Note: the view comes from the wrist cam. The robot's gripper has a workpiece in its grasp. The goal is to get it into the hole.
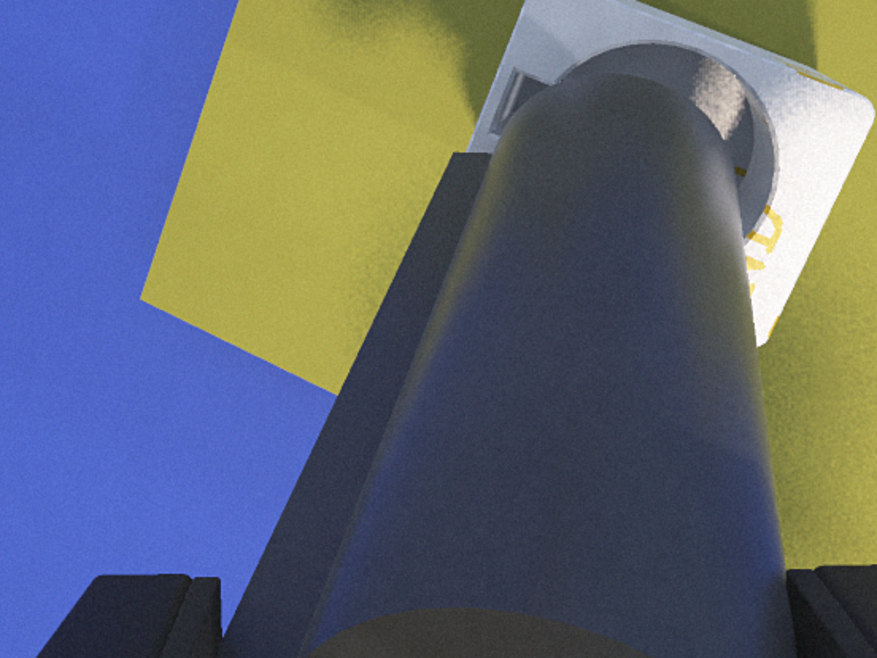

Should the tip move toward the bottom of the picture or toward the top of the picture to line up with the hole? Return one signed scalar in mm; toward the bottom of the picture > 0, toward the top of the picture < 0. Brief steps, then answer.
Tip at [609, 184], hole at [648, 162]
Gap along the axis ≈ 7.0 mm
Pushed straight in, it lands at [610, 173]
Its miss has a component of 12.9 px toward the bottom of the picture
Scale that way ≈ 6.73 px/mm
Offset = 12.9 / 6.73 = 1.9 mm
Answer: -1.9
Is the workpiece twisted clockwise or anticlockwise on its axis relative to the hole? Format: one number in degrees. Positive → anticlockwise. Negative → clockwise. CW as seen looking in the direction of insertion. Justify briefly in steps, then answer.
Across its tip, its midline runs from [473, 179] to [756, 189]
Matched to the hole, that would run from [480, 133] to [743, 236]
So it's rolled about 22° anticlockwise
Answer: 22
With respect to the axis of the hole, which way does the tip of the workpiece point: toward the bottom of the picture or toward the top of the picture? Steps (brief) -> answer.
Tip at [609, 184]
50 mm back along its center line: [577, 437]
If it were straight, that would be at [593, 306]
The difference has a component of 140.9 px toward the bottom of the picture
At about 10.59 px/mm, that's 140.9 / 10.59 = 13.3 mm
Its rear end leans asin(13.3 / 50) = 15° that way, so its tip points toward the top of the picture
Answer: up
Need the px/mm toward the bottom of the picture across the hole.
6.8
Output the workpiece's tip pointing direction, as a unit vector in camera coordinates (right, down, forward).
[0.25, -0.37, 0.89]
